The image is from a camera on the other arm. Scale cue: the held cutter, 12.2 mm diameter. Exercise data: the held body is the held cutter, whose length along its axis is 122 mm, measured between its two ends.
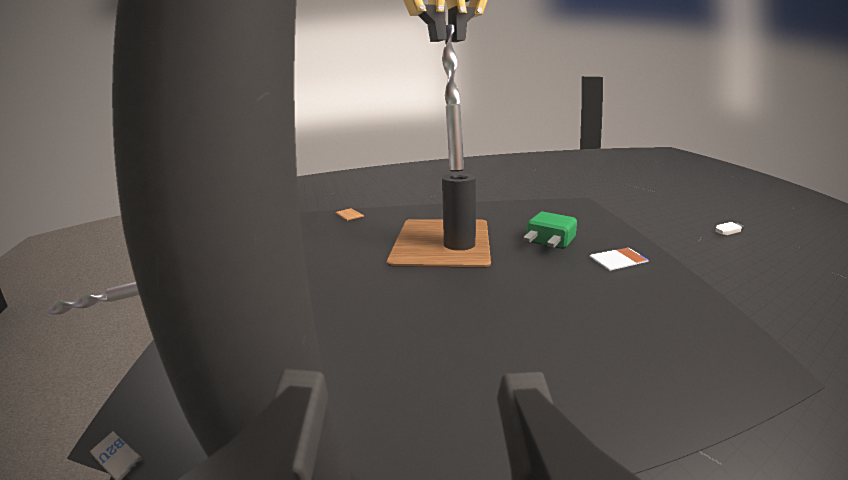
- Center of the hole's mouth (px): (458, 177)
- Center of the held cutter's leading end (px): (456, 170)
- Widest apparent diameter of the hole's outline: 16 px
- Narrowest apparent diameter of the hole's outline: 4 px
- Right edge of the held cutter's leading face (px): (462, 170)
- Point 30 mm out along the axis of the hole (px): (458, 141)
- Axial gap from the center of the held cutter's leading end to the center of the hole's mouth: 0.53 cm
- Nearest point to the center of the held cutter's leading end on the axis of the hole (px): (458, 171)
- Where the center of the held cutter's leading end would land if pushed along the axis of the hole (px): (457, 177)
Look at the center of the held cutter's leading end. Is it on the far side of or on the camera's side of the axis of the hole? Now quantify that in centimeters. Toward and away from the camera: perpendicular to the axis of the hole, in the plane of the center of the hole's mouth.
Hard to tell from this view: probably between 1.00 cm to the camera's side and 0.50 cm to the far side. A closer look or another angle would help.
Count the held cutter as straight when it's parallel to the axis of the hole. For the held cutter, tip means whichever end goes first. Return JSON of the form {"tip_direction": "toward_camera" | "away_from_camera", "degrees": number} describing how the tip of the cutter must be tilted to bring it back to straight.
{"tip_direction": "away_from_camera", "degrees": 7}
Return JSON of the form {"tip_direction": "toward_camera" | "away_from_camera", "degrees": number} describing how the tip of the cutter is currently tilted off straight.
{"tip_direction": "toward_camera", "degrees": 7}
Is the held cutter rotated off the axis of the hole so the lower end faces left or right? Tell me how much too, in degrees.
Right, 2°
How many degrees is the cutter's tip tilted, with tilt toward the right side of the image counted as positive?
2°
